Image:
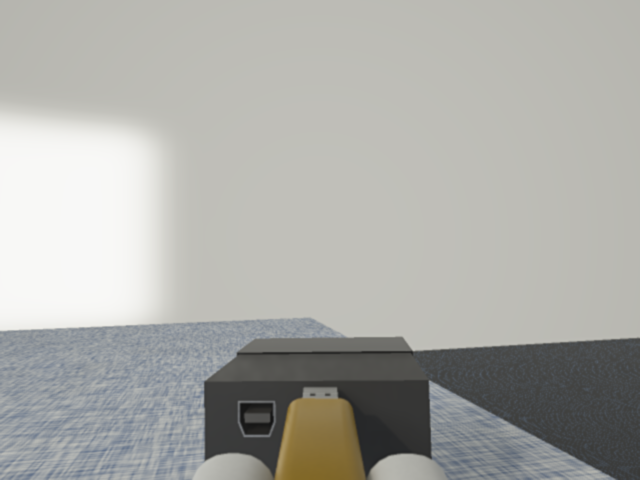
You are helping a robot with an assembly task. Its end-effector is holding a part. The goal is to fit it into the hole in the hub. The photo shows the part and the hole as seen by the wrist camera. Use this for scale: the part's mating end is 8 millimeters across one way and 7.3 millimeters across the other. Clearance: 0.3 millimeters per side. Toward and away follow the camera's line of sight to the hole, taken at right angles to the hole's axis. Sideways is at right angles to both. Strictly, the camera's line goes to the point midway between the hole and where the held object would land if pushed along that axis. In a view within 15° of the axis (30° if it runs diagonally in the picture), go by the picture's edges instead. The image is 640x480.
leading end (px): (320, 402)
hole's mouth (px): (256, 418)
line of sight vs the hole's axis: 20°
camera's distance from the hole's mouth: 13.0 cm
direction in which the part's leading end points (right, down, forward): [0.00, 0.01, 1.00]
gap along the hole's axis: 2 mm
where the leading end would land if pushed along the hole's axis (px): (320, 400)
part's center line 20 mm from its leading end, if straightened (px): (313, 429)
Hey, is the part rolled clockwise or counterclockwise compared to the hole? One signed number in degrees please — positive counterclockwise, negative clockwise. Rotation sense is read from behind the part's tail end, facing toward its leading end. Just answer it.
-1
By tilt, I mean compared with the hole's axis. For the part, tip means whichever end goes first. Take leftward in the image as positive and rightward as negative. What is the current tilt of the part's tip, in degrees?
5°
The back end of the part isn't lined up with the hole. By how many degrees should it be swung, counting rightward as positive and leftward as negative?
-5°
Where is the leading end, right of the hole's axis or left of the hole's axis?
right
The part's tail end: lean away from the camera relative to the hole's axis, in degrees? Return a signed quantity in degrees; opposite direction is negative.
1
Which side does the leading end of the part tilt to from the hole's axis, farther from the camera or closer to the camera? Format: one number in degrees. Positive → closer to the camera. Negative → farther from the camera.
1
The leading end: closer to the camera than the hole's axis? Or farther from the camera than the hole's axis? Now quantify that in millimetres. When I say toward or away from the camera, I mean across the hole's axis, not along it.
11 mm closer
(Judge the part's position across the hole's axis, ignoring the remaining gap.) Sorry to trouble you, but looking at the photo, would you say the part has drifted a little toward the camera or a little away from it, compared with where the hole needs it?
toward
